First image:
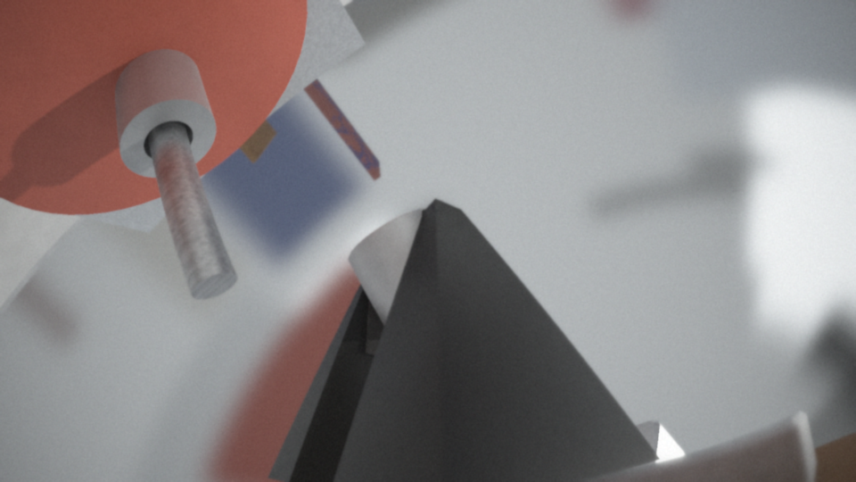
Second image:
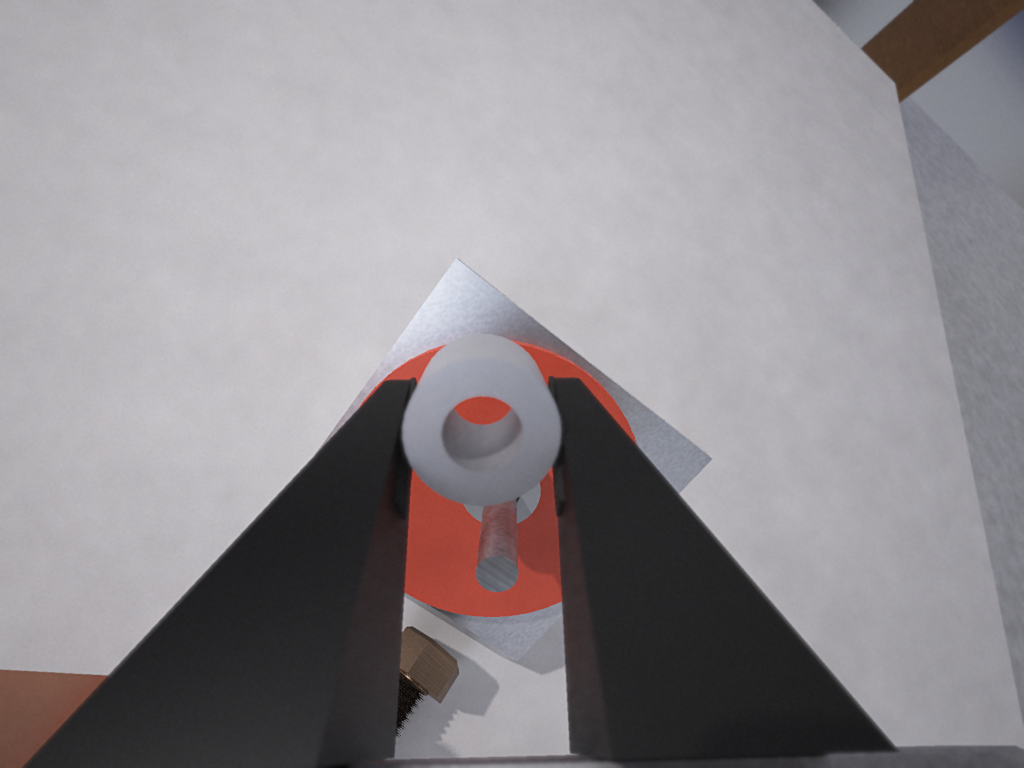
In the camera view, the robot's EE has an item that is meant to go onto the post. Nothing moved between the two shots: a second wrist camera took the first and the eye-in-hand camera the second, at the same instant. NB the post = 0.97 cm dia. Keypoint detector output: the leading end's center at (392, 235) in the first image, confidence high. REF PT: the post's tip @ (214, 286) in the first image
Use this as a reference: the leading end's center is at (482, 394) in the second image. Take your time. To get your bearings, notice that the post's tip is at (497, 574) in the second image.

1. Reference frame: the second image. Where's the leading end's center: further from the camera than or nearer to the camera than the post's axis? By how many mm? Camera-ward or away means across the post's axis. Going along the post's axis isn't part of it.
43.2 mm nearer
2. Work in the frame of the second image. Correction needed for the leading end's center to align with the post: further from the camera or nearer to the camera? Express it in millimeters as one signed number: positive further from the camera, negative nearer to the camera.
43.2
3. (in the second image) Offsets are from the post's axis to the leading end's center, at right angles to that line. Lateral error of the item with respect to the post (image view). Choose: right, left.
Left
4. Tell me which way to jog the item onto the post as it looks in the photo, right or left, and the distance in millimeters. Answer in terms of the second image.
Right, 6.2 millimeters
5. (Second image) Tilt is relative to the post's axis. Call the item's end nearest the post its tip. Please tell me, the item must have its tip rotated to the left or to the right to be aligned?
To the right.
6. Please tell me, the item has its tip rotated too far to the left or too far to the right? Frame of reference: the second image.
Too far to the left.
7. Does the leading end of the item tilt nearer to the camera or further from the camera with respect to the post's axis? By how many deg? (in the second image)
0.5° further
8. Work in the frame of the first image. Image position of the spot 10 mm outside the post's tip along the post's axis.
(235, 334)
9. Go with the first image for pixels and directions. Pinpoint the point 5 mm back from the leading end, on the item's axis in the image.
(403, 253)
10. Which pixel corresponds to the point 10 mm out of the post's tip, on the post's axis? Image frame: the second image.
(495, 605)
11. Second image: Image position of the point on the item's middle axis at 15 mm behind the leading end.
(482, 420)
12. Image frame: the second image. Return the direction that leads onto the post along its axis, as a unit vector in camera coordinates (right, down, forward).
[0.00, -0.27, 0.96]
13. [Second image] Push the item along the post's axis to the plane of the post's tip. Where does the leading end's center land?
(483, 392)
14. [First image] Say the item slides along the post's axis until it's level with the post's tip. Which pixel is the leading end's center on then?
(388, 229)
